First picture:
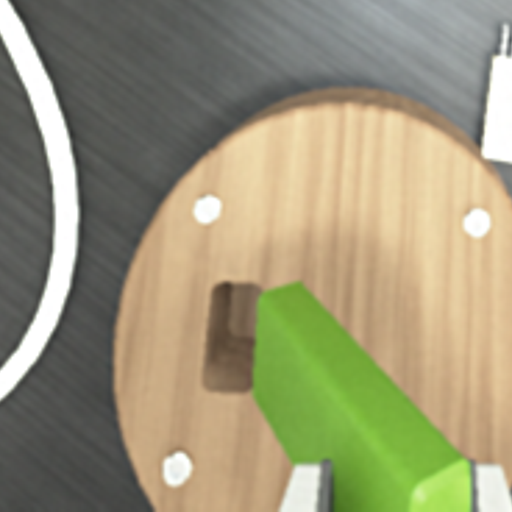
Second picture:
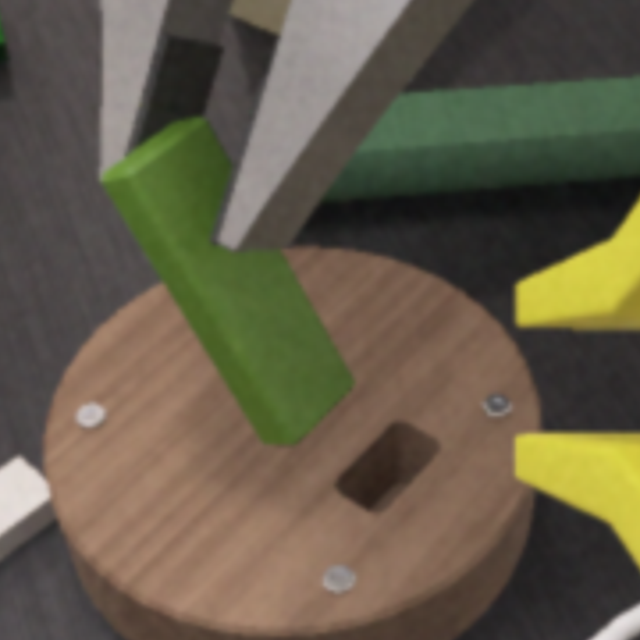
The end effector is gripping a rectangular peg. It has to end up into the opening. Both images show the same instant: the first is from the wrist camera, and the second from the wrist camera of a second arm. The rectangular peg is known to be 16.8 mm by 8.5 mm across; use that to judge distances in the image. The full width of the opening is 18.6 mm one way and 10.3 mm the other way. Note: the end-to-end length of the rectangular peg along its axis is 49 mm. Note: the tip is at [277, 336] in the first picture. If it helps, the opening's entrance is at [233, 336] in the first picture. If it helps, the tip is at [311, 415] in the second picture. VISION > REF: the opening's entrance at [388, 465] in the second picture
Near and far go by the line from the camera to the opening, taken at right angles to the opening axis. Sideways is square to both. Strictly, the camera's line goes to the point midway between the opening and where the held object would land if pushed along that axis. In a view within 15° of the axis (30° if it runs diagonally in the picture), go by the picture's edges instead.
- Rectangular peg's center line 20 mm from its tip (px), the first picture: [328, 406]
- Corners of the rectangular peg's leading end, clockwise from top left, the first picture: [261, 294], [297, 283], [292, 378], [255, 393]
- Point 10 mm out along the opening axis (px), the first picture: [217, 369]
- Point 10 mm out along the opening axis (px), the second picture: [387, 428]
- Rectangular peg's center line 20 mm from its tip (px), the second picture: [250, 311]
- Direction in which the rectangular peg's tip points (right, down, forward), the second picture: [0.41, 0.80, 0.43]
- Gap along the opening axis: 12 mm
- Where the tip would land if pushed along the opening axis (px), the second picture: [315, 461]
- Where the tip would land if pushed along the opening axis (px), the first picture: [289, 300]
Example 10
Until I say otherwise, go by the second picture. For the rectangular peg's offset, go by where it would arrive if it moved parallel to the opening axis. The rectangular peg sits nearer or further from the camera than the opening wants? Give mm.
Further, 2 mm.
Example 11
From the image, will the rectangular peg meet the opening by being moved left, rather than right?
No
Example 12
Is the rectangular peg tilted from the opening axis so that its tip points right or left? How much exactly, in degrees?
24° right
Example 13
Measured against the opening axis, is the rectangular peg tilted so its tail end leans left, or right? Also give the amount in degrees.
24° left
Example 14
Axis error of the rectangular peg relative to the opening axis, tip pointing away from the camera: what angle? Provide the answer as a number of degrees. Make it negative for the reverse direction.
-24
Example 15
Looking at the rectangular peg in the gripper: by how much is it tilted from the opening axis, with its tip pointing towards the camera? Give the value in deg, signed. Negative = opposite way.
+24
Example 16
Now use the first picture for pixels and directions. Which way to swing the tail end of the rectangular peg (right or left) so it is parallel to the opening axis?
Left
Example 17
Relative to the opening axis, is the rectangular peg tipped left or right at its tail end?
Right
